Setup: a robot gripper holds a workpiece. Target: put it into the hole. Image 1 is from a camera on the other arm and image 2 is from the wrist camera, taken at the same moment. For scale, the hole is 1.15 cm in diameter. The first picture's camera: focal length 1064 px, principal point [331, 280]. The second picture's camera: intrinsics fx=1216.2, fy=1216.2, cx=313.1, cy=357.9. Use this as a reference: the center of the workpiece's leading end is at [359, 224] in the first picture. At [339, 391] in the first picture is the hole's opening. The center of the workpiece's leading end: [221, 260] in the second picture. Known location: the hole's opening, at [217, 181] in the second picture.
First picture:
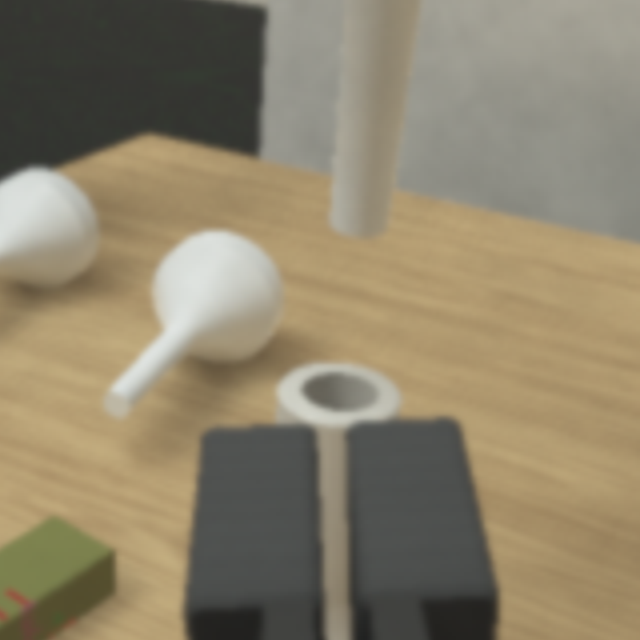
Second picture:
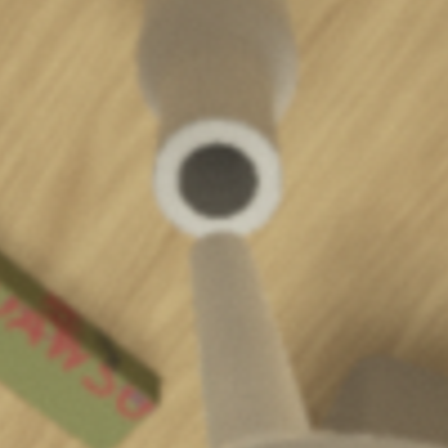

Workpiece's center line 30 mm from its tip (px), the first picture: [383, 5]
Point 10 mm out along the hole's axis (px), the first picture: [345, 330]
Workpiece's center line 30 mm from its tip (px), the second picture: [248, 391]
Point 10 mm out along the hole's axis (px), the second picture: [218, 210]
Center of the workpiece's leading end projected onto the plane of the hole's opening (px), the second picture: [220, 178]
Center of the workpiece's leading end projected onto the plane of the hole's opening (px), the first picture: [343, 392]
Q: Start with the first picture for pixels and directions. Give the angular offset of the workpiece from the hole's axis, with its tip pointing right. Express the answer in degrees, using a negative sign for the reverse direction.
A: -1
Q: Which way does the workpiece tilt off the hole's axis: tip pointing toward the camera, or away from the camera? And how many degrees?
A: Away, 5°
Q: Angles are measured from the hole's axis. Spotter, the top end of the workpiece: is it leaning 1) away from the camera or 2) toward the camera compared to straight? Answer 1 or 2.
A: 2
